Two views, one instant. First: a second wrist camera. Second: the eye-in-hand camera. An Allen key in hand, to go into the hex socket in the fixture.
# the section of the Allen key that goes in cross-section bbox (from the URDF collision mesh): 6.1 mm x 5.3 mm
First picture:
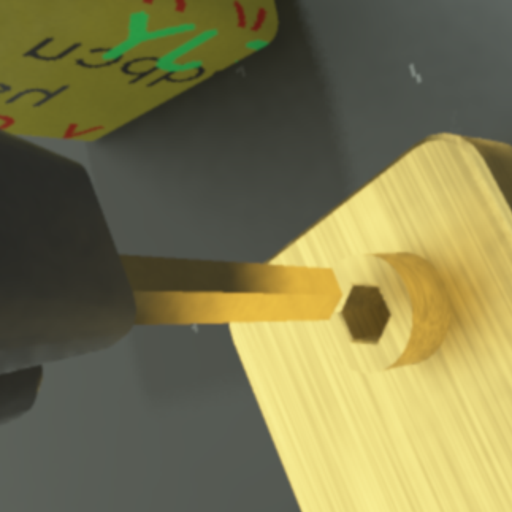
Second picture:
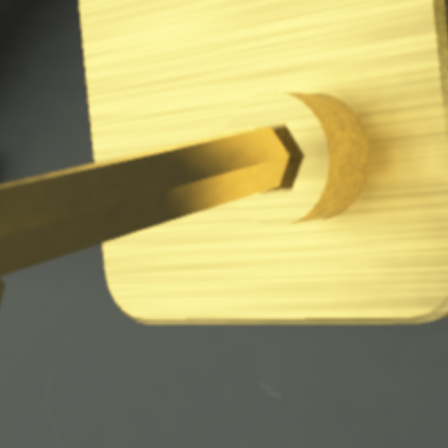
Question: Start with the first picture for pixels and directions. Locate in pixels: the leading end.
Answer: [320, 293]
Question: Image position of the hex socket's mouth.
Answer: [363, 313]
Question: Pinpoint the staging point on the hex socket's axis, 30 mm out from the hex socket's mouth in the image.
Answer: [129, 343]
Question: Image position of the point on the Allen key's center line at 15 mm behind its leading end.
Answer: [222, 291]
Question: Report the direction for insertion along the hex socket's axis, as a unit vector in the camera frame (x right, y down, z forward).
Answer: [0.58, 0.01, 0.82]
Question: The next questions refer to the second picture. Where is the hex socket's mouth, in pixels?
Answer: [272, 159]
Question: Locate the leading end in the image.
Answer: [263, 157]
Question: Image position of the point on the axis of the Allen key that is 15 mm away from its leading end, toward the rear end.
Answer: [150, 187]
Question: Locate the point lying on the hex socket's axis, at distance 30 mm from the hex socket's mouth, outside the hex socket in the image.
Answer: [15, 174]
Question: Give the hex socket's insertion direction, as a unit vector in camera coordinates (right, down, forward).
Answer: [0.55, -0.05, 0.84]
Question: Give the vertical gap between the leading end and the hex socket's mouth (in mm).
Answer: 5.2
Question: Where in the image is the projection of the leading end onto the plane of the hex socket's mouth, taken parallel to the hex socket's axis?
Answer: [296, 155]
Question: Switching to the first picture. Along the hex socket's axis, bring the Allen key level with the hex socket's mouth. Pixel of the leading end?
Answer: [352, 290]
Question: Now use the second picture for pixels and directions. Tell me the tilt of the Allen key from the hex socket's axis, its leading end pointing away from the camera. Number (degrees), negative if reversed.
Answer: 1
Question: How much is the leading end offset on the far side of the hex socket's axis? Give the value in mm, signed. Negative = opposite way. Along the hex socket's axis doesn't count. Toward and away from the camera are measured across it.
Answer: -2.8
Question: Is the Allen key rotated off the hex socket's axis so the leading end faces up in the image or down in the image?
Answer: Up
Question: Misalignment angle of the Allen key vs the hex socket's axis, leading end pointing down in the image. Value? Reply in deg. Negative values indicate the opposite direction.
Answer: -7
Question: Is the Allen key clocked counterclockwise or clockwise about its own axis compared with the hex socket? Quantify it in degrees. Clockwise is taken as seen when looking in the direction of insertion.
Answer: 2° clockwise
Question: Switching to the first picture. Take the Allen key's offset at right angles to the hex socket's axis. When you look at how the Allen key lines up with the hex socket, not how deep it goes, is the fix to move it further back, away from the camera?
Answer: No
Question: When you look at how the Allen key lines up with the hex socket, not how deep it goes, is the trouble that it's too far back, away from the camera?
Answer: Yes
